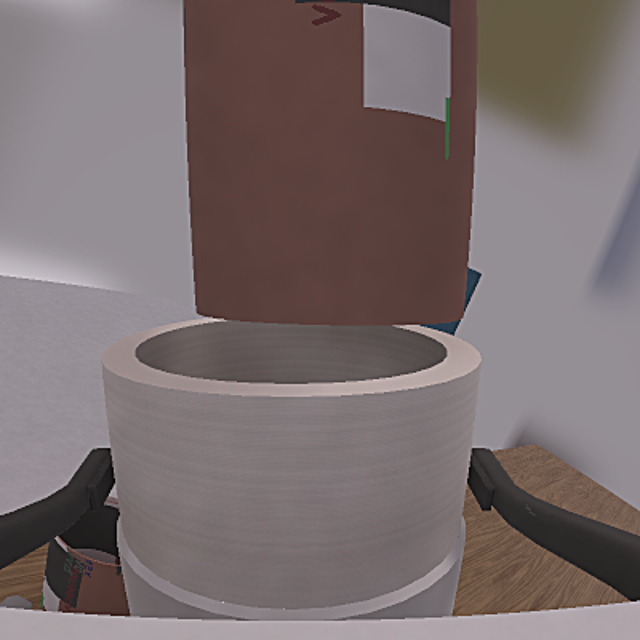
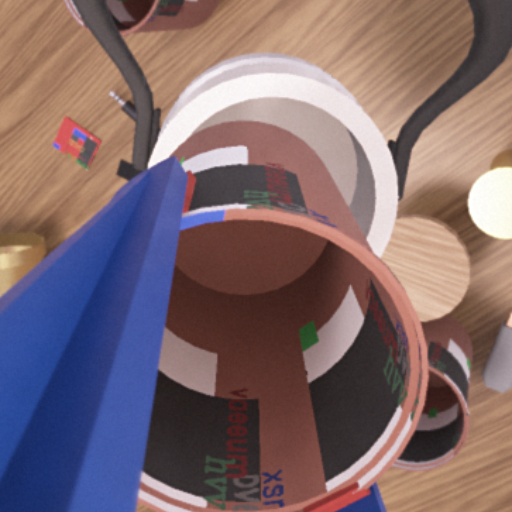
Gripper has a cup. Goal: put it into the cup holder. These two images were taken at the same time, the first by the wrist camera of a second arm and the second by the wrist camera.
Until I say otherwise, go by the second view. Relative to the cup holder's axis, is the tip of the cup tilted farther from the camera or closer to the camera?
closer
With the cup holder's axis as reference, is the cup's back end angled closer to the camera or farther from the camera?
farther
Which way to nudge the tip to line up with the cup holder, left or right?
right
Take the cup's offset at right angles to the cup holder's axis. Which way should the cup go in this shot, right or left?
It should go right.
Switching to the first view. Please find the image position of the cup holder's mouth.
(291, 341)
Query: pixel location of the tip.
(329, 308)
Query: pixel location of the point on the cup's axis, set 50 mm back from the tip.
(330, 63)
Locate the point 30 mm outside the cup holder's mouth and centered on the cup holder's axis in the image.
(291, 187)
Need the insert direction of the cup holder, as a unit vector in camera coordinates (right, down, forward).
[0.00, 0.92, 0.40]
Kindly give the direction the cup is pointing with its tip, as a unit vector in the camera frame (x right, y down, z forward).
[0.00, 0.93, 0.36]
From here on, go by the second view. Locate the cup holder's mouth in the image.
(271, 202)
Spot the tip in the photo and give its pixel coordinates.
(244, 212)
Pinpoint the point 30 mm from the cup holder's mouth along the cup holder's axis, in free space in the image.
(276, 234)
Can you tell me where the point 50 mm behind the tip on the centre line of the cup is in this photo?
(243, 288)
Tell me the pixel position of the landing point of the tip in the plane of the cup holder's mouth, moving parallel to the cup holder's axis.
(243, 205)
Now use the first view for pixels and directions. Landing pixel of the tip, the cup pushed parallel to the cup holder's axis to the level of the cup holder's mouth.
(329, 339)
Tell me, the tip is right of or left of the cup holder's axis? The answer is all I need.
right
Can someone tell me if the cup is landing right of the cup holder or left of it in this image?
It's landing right of it.
